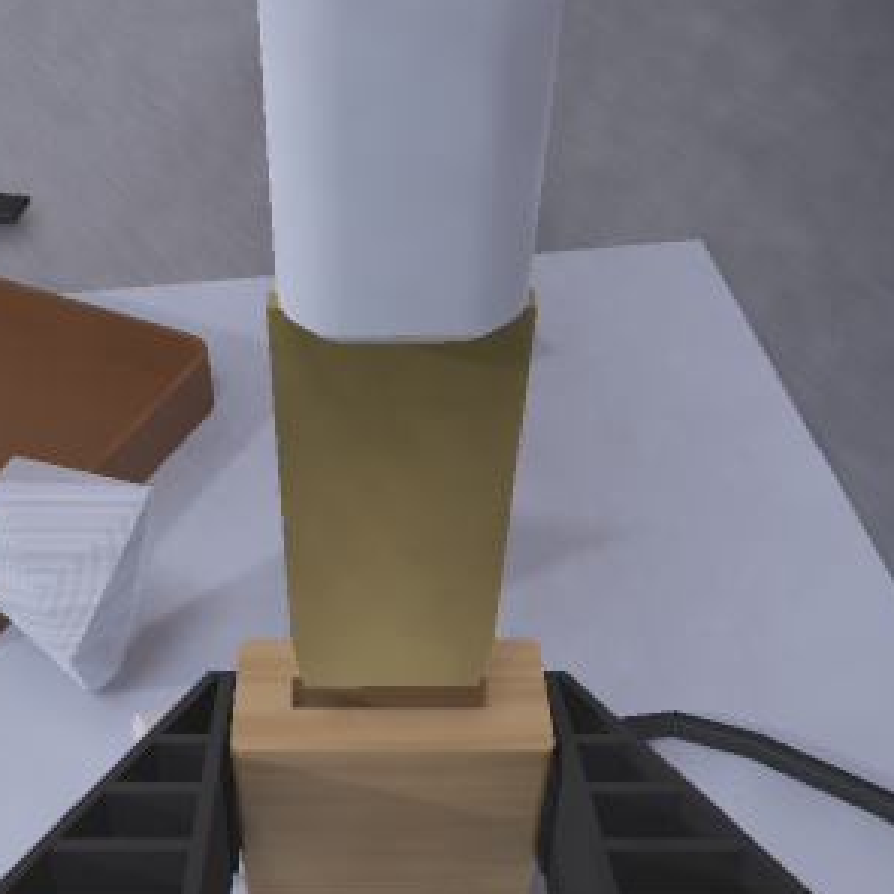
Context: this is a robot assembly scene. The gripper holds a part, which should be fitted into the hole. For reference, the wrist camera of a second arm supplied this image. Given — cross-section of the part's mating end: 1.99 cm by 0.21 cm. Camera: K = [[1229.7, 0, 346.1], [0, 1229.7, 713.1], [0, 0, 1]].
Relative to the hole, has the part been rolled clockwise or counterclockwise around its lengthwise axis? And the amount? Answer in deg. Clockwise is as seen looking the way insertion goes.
0°

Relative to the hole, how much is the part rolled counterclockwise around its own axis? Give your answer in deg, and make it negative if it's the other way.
0

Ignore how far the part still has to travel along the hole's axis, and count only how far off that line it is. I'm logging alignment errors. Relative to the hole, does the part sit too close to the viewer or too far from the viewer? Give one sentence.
It sits too close to the viewer.

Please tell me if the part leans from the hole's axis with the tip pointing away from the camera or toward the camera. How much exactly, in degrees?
7° away

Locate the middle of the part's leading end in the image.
[391, 682]

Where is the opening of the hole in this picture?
[390, 692]

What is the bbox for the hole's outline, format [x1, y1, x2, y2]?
[290, 676, 491, 708]

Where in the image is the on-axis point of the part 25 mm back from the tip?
[395, 502]

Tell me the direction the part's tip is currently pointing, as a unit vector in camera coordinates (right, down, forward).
[0.01, 0.60, 0.80]

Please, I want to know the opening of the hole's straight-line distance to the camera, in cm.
14.3 cm

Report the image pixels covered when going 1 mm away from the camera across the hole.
6.1

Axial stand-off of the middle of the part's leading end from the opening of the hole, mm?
11.8 mm

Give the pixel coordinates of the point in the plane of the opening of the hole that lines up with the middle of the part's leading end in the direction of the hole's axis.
[388, 758]

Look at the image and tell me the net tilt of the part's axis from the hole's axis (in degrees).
7
